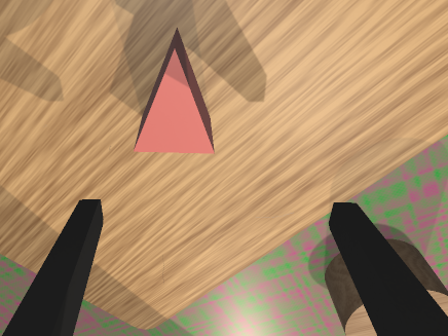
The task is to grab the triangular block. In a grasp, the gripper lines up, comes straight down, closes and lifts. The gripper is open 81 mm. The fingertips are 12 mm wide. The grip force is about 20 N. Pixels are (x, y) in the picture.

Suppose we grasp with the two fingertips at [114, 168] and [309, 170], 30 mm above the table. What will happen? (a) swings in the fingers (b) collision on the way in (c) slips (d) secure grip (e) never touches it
e
